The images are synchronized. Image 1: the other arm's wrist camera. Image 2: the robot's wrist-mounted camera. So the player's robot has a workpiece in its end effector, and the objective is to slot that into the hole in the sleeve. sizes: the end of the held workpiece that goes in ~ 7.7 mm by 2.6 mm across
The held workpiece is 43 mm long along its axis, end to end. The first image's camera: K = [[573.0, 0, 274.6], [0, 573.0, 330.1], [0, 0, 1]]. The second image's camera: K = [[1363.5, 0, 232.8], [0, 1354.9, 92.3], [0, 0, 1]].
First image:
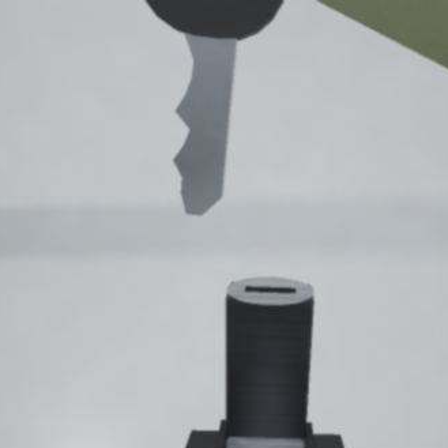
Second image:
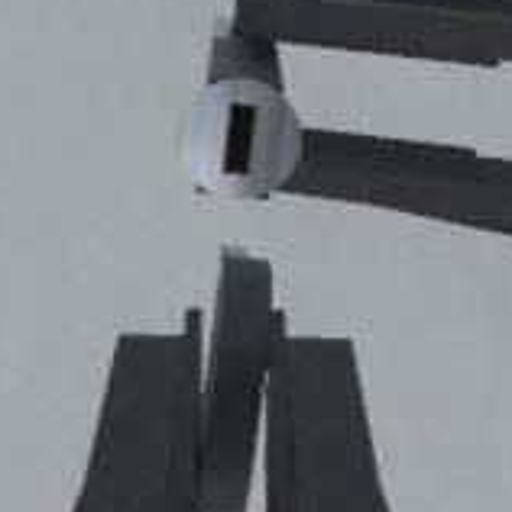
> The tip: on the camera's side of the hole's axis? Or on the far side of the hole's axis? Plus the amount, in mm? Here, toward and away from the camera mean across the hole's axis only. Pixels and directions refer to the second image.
11.5 mm to the far side
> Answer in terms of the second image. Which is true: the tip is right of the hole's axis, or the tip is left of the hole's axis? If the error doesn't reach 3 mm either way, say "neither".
neither
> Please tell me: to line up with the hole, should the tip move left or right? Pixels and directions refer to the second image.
Right
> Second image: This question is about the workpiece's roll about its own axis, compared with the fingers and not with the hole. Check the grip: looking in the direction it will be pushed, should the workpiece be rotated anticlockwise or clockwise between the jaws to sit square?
It should be rotated anticlockwise between the jaws.
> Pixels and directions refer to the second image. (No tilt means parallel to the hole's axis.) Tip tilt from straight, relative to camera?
5.4° away from the camera.
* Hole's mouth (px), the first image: (270, 290)
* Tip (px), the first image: (195, 213)
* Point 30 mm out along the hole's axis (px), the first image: (276, 82)
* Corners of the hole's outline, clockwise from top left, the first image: (245, 286), (295, 288), (296, 294), (244, 292)
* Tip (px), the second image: (228, 275)
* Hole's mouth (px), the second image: (239, 139)
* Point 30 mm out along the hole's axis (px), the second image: (240, 225)
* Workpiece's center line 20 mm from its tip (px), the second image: (230, 334)
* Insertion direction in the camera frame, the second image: [0.00, -0.22, 0.98]
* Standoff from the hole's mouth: 11.7 mm
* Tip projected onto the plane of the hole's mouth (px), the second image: (229, 238)
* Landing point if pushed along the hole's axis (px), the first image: (196, 287)
